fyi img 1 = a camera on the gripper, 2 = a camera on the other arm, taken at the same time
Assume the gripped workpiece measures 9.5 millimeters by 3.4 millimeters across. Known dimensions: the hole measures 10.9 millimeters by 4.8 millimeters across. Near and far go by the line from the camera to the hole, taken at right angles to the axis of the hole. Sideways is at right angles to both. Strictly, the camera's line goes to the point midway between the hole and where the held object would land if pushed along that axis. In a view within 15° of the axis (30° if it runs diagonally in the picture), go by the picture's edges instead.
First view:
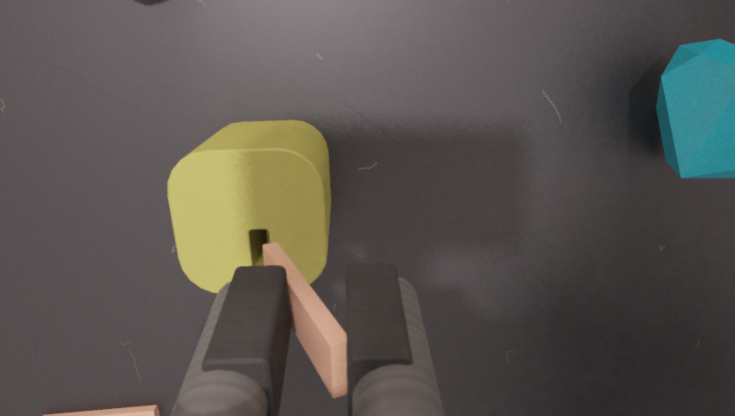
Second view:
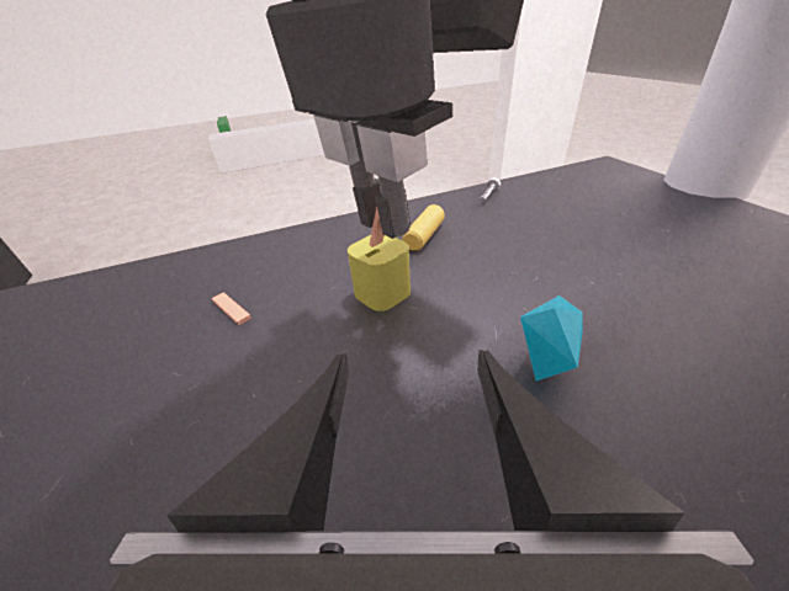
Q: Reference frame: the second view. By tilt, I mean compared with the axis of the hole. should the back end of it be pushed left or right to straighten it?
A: left
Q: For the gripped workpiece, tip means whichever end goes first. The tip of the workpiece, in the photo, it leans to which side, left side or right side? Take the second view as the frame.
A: left
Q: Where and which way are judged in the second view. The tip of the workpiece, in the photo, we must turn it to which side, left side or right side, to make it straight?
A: right
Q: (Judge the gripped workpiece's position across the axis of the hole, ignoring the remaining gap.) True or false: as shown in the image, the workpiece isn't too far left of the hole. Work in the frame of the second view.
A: True
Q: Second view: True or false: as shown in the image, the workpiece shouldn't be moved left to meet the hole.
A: False
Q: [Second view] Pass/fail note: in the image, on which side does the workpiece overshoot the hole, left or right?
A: Right
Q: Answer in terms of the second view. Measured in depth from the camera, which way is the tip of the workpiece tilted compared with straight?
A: Away from the camera
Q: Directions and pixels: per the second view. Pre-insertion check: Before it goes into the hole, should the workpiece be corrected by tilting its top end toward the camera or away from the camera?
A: Its top end should be tilted 19° away from the camera.
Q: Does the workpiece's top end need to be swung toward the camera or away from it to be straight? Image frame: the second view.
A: The top end needs to be swung away from the camera.
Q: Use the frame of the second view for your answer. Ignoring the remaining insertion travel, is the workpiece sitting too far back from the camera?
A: No.
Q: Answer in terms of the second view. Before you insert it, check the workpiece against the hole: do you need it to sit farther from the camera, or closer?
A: Farther
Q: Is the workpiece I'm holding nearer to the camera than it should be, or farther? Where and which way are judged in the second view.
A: It's nearer than it should be.
